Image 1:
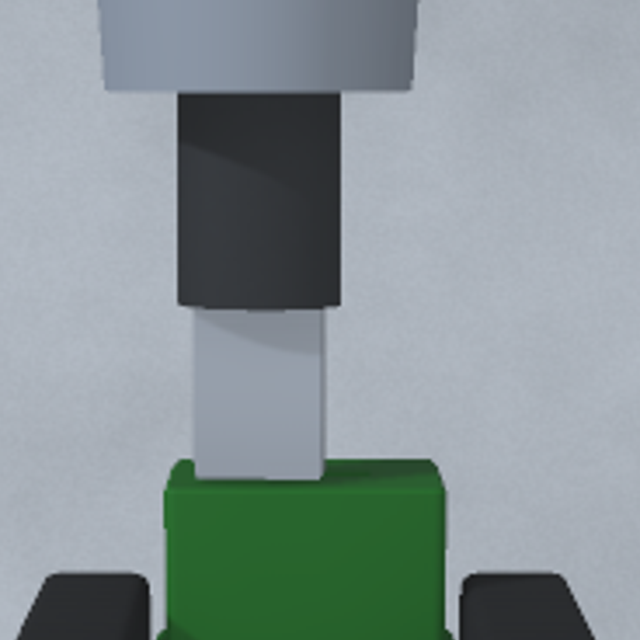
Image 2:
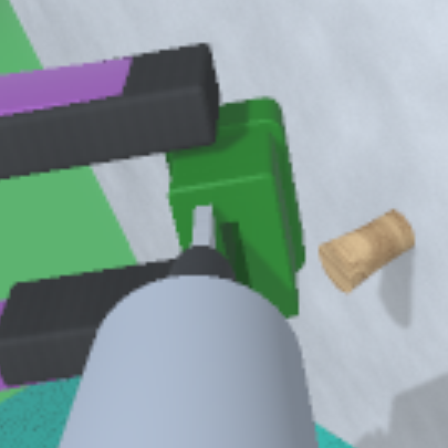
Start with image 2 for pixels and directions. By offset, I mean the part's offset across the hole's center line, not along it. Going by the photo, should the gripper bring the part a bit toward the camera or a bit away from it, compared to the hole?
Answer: A bit away from the camera, 3 mm.

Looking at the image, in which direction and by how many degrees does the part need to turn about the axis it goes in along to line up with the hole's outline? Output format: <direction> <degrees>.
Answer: counterclockwise 7.1

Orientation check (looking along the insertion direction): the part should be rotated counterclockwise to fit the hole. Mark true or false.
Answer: True

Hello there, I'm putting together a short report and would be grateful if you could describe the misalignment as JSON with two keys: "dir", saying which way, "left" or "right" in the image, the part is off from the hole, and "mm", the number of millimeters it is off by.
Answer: {"dir": "left", "mm": 4}
